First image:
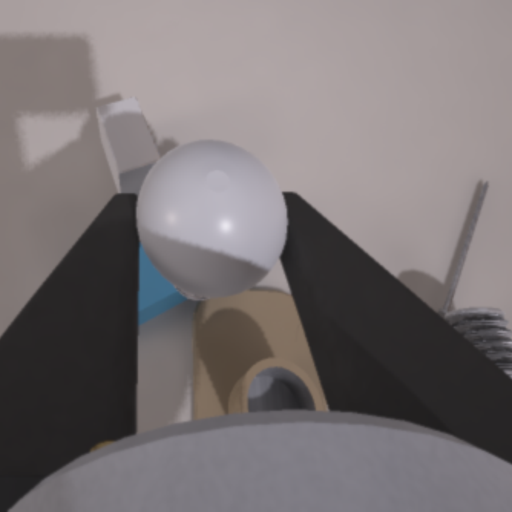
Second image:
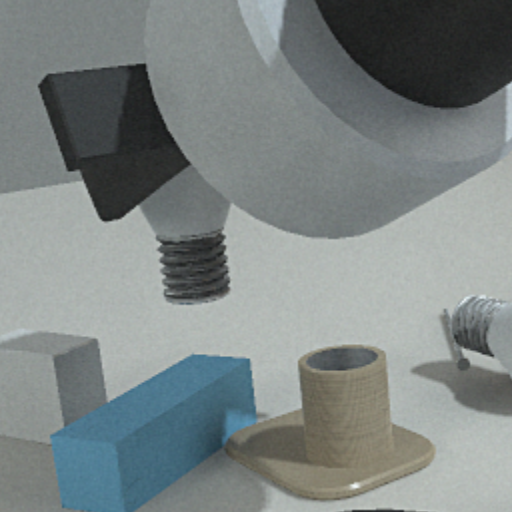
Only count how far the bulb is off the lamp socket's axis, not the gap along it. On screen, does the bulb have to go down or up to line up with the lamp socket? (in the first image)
Down
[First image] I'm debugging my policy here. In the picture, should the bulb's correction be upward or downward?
Downward
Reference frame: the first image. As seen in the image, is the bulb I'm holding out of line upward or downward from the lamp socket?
upward
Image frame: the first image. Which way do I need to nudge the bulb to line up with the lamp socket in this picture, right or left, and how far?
Right, 20.7 mm
